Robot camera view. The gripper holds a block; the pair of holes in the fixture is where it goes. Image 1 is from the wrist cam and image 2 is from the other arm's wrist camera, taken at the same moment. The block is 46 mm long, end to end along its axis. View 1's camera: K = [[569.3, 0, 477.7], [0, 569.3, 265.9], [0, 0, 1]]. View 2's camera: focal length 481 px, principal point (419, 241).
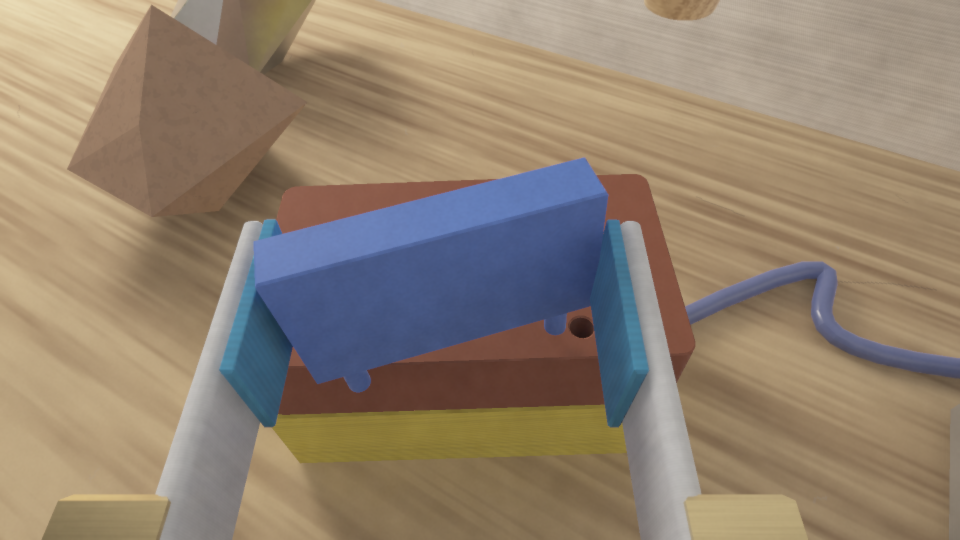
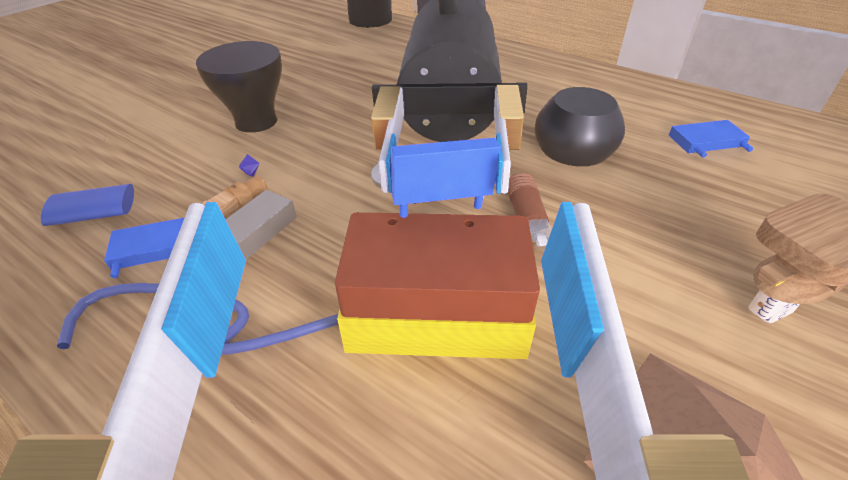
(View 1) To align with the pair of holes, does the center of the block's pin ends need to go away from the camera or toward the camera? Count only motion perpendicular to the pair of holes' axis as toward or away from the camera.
away
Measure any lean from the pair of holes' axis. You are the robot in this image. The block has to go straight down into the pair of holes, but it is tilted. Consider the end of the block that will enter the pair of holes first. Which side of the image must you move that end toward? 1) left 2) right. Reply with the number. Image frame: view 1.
1
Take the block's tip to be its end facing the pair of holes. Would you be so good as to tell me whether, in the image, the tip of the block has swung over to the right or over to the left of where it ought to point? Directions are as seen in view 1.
It has swung 3° over to the right.
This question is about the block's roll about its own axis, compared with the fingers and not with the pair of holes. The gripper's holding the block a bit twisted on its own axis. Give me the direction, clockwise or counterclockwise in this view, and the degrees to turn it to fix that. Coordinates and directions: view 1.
Clockwise, 16°
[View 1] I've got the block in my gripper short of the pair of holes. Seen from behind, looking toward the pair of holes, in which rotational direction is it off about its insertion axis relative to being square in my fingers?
Counter-clockwise
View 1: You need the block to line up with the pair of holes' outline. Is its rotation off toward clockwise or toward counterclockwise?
It's off toward counterclockwise.
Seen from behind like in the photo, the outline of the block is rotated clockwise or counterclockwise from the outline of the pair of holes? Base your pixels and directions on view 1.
counterclockwise
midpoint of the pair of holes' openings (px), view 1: (485, 330)
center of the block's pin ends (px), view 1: (459, 354)
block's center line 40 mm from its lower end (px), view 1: (435, 240)
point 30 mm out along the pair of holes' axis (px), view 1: (482, 250)
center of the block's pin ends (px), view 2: (441, 211)
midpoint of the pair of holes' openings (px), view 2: (430, 222)
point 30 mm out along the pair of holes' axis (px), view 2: (430, 182)
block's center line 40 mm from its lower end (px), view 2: (445, 155)
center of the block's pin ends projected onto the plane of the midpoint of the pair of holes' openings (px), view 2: (441, 214)
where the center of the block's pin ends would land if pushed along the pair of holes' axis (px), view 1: (460, 359)
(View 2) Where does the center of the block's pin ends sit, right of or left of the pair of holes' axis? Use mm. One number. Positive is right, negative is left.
6.3
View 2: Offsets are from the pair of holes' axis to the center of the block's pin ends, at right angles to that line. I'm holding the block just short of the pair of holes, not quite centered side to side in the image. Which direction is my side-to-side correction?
Leftward.
